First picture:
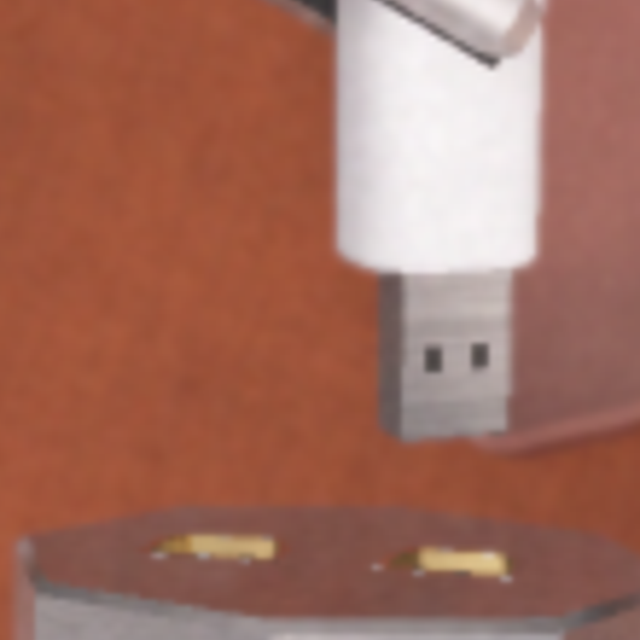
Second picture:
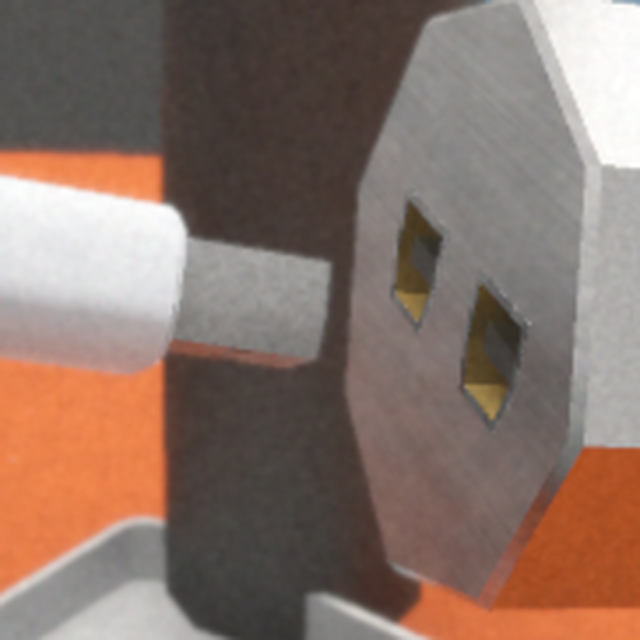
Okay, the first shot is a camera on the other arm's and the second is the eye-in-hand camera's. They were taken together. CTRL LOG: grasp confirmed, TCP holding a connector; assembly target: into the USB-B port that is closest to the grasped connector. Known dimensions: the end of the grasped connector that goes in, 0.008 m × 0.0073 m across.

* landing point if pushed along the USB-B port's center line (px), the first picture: (428, 549)
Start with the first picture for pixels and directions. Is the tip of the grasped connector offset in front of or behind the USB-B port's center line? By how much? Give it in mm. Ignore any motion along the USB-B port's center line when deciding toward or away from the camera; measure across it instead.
behind, 4.5 mm
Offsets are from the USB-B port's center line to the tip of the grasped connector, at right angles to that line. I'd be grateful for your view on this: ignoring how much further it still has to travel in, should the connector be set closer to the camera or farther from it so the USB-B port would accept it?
closer
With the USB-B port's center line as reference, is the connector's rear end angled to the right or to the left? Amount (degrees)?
left, 1°
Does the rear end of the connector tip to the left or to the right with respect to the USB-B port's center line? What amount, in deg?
left, 1°
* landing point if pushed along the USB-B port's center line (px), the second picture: (415, 323)
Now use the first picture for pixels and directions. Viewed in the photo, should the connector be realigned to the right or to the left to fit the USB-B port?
Right
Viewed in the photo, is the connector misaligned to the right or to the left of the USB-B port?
Left
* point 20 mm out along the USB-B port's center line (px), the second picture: (164, 244)
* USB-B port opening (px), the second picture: (415, 262)
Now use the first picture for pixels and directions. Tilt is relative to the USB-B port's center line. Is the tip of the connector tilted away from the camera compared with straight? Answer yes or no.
yes
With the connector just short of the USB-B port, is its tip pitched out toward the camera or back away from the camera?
Back away from the camera
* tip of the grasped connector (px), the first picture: (433, 427)
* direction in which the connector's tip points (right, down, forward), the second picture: [0.85, 0.16, 0.50]
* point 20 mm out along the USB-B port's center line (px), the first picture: (467, 273)
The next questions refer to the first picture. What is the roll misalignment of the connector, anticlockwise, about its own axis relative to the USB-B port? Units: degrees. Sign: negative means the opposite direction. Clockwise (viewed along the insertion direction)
33
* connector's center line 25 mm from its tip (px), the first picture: (439, 66)
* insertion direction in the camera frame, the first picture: [-0.03, 0.98, 0.22]
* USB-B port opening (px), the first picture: (454, 562)
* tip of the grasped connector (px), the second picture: (307, 317)
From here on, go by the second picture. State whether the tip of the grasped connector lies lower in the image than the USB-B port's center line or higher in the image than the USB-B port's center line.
lower
